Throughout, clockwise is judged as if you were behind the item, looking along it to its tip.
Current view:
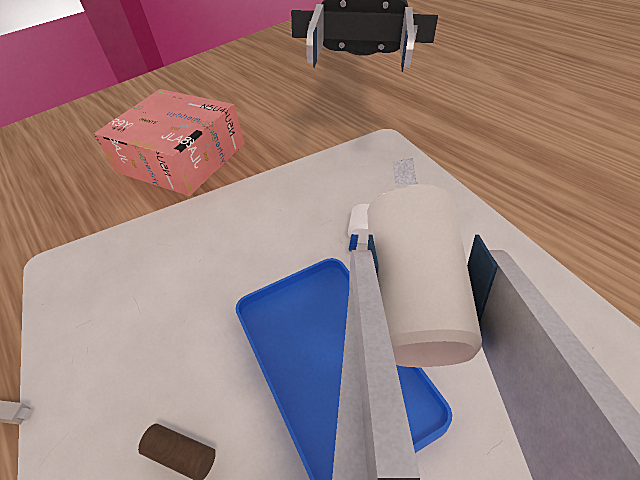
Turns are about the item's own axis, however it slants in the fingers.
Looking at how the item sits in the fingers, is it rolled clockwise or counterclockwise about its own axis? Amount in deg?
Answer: 19° counterclockwise
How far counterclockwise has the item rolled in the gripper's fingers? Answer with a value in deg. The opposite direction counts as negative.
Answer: 19
